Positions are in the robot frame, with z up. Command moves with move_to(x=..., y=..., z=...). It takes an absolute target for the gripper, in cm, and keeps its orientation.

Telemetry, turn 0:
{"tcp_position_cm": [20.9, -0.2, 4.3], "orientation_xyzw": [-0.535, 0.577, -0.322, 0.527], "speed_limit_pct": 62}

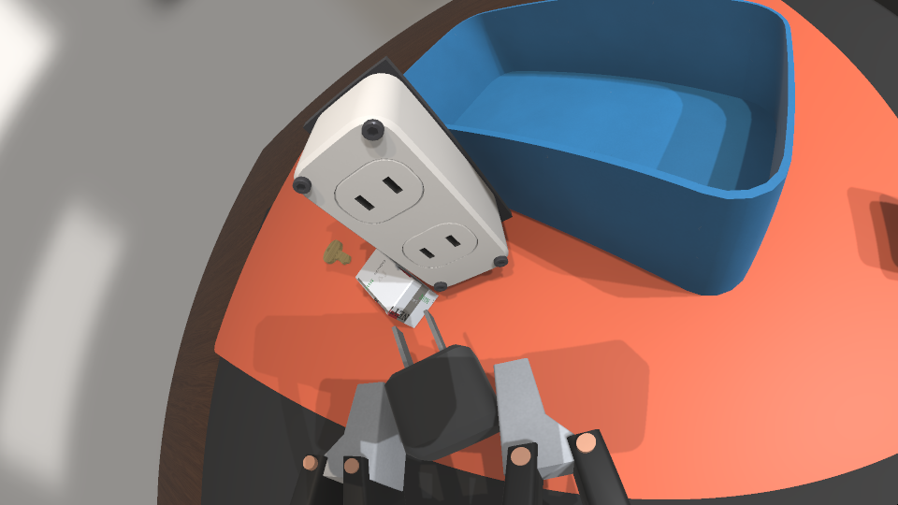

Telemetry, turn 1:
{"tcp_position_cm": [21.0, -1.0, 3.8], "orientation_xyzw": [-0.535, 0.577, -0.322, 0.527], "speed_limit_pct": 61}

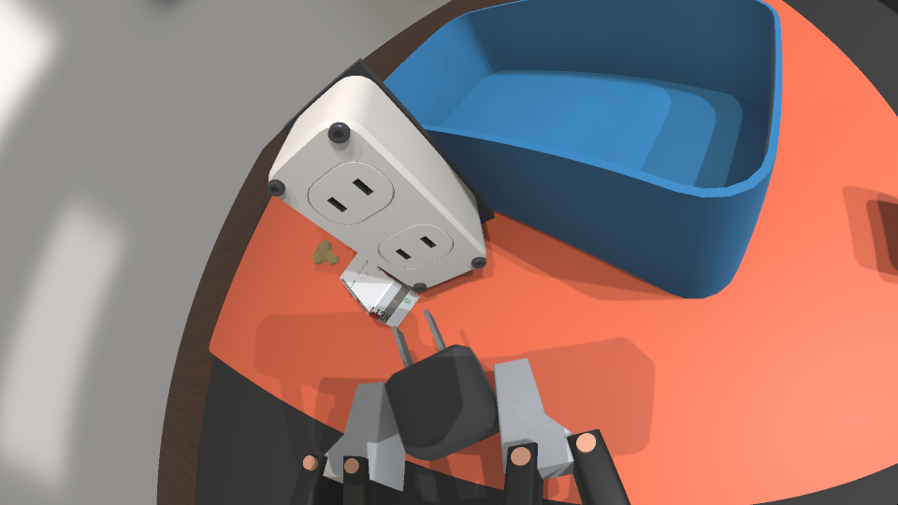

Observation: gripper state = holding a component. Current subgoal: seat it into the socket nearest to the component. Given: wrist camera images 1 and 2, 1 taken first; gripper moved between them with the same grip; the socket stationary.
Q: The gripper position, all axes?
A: [21.0, -1.0, 3.8]

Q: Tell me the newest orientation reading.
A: [-0.535, 0.577, -0.322, 0.527]

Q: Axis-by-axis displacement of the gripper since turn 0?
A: [0.1, -0.8, -0.5]

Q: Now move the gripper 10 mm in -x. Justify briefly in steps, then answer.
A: Now at [21.0, -1.0, 3.8]
Move by [-1.0, 0.0, 0.0]
x: 21.0 - 1.0 = 20.0
y: -1.0 + 0.0 = -1.0
z: 3.8 + 0.0 = 3.8
Final answer: move_to(x=20.0, y=-1.0, z=3.8)
